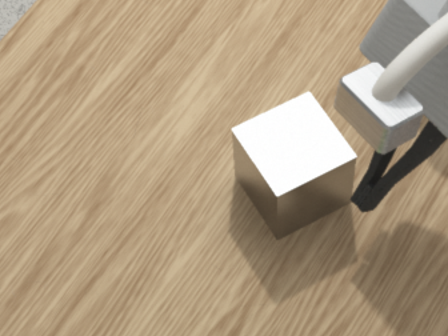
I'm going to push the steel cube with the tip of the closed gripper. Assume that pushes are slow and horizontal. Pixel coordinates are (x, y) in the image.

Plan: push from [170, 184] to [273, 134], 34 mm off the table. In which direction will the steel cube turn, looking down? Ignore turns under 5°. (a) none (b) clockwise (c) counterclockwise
b
